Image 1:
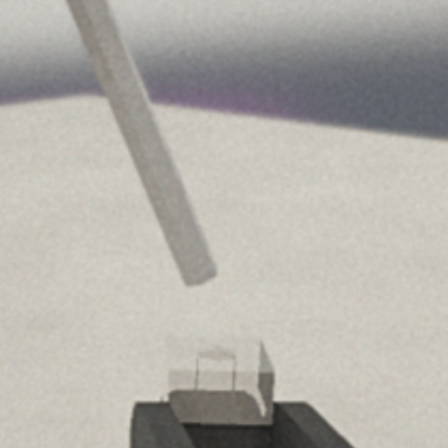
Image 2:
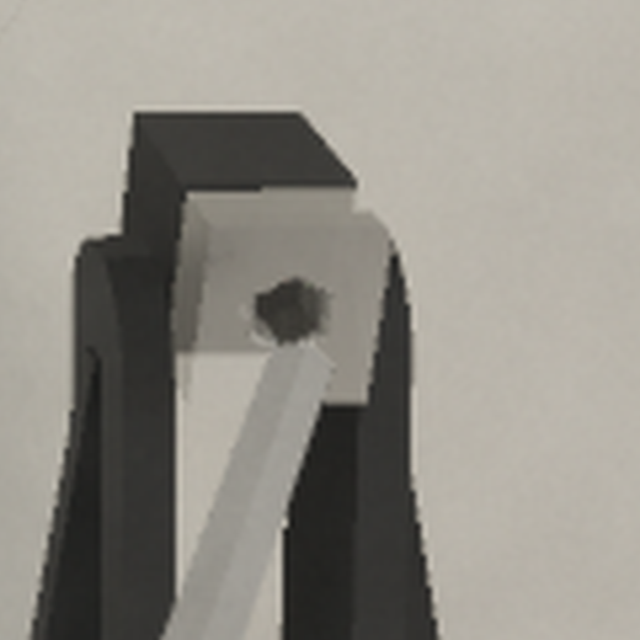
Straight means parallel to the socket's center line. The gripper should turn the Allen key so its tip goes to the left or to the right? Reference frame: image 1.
So the tip goes to the left.
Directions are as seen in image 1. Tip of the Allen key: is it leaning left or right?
Right.
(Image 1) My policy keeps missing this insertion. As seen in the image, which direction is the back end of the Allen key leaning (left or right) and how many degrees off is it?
Left, 23 degrees
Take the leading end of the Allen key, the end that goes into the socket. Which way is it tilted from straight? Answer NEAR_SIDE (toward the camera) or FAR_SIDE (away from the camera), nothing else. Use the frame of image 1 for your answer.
FAR_SIDE
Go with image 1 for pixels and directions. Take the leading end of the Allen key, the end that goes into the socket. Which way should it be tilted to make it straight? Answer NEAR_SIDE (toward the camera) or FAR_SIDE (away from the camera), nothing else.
NEAR_SIDE
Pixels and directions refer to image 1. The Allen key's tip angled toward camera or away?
away
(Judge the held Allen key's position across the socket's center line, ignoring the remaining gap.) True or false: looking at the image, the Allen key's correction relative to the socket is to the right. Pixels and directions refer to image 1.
True
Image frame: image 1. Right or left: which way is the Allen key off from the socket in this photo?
It's off to the left.
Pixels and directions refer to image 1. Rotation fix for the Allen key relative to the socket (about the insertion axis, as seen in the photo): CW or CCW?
CCW
